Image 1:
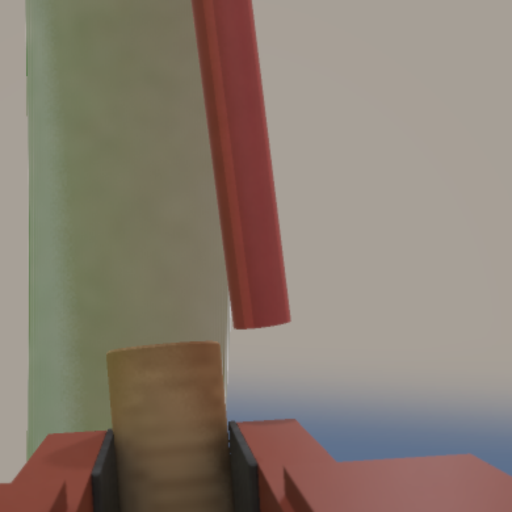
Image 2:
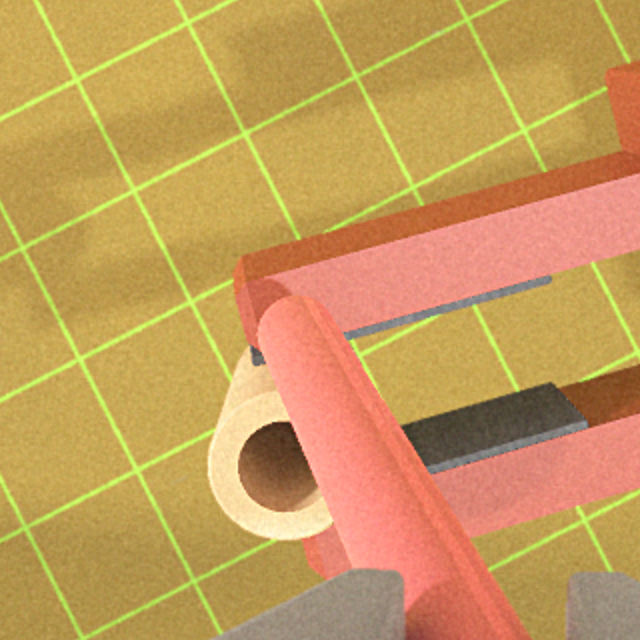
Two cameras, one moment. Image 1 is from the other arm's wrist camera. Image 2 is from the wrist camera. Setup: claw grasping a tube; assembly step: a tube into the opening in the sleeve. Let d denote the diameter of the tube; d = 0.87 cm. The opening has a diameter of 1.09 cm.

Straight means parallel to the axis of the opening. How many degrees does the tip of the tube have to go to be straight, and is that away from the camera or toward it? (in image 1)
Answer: 10°, toward the camera
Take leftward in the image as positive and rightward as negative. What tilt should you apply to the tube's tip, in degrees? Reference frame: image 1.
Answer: 2°
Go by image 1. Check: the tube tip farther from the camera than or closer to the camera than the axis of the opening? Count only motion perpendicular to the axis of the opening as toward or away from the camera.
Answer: closer
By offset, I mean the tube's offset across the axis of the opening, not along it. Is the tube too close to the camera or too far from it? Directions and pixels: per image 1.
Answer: Too close
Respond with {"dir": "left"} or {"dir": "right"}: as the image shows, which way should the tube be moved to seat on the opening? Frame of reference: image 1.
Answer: {"dir": "left"}
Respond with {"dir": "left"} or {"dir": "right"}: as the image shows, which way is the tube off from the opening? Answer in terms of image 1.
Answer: {"dir": "right"}
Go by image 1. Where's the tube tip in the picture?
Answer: [262, 324]
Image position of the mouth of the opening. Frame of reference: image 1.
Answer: [162, 346]
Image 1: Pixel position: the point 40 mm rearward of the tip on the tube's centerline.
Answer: [227, 52]
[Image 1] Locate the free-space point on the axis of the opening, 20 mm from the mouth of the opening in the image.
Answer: [151, 219]
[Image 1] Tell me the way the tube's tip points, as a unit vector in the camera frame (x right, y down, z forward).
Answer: [0.13, 0.98, 0.13]
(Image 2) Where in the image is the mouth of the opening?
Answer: [285, 466]
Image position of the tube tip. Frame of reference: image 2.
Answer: [296, 333]
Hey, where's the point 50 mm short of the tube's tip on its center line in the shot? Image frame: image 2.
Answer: [370, 476]
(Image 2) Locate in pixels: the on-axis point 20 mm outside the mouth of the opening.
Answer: [273, 528]
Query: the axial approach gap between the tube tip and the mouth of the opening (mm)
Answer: 1.7 mm
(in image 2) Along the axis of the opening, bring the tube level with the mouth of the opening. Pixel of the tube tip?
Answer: [297, 329]
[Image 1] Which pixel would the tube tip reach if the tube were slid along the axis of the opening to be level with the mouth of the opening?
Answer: [263, 335]
